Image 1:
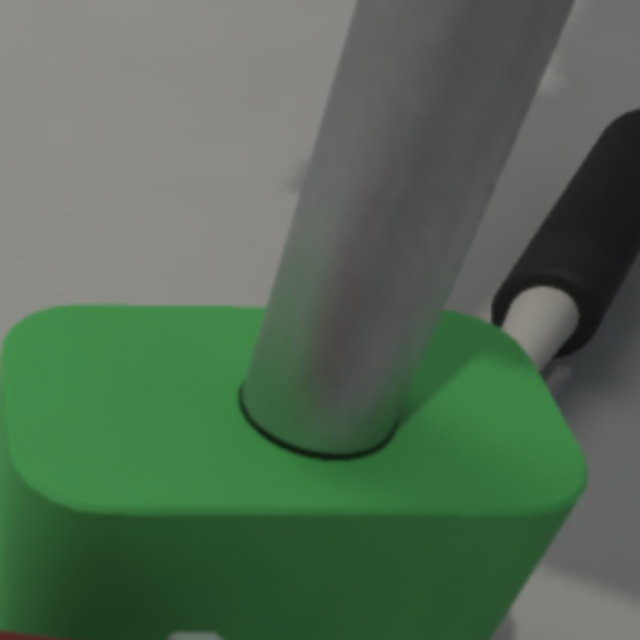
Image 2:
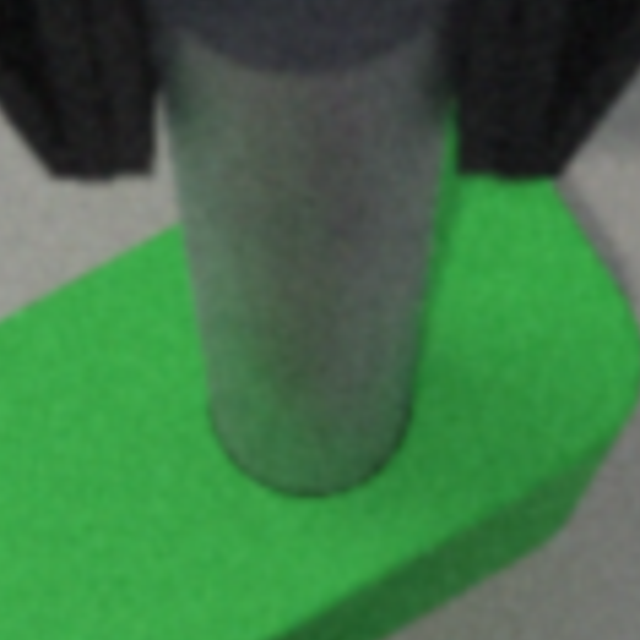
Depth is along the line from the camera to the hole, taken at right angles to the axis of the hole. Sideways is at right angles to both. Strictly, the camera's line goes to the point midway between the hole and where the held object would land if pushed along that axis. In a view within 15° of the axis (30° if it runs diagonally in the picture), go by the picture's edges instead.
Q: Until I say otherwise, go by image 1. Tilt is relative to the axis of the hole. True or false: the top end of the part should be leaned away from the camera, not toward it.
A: False
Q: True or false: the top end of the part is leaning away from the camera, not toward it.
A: True
